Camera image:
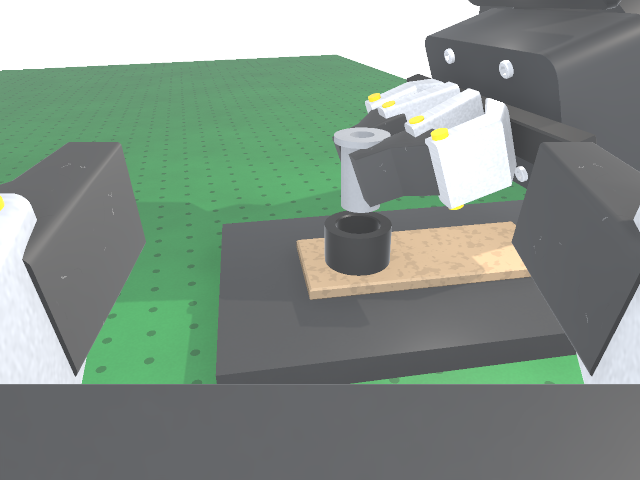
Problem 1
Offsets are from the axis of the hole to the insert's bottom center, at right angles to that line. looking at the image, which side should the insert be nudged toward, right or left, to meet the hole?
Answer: left

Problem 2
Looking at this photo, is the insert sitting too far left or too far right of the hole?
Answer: It's sitting too far right.
